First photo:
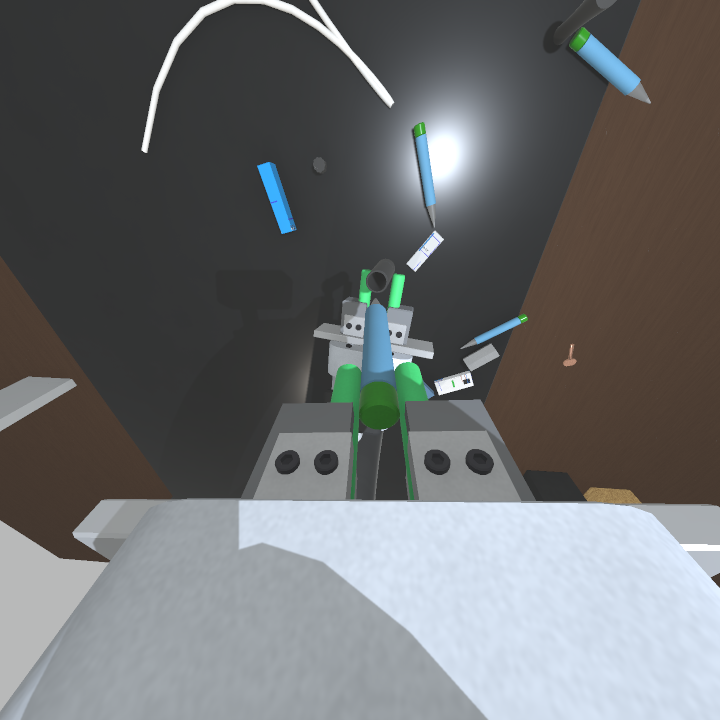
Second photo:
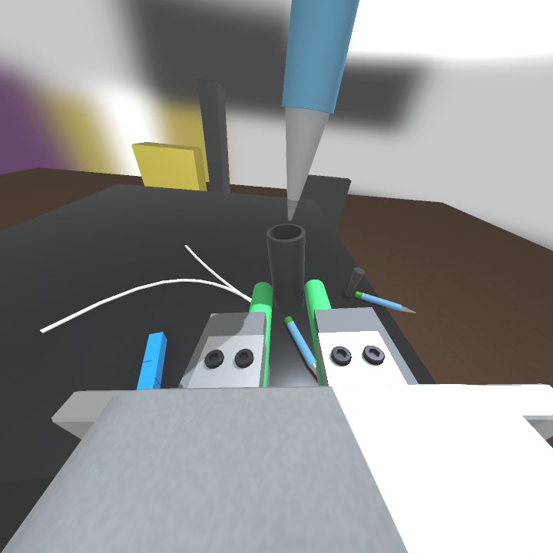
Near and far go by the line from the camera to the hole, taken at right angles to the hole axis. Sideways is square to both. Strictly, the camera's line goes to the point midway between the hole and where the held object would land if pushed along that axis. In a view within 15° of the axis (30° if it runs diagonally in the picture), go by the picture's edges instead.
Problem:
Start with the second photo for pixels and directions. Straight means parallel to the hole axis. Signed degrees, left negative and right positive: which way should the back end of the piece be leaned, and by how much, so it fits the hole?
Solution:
-11°
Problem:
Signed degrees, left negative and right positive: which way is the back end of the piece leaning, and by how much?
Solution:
+11°
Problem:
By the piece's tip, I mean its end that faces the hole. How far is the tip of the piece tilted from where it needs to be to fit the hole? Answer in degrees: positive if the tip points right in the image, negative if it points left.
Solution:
-11°
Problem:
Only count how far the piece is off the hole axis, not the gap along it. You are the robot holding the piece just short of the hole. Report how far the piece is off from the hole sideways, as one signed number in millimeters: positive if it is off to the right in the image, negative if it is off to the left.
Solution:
+1.6 mm
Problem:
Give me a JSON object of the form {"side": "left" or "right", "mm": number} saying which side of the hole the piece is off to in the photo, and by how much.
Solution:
{"side": "right", "mm": 1.6}
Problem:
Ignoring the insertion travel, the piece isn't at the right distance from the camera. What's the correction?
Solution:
Move it farther from the camera.
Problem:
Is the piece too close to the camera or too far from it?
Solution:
Too close
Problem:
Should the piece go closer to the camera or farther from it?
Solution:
Farther
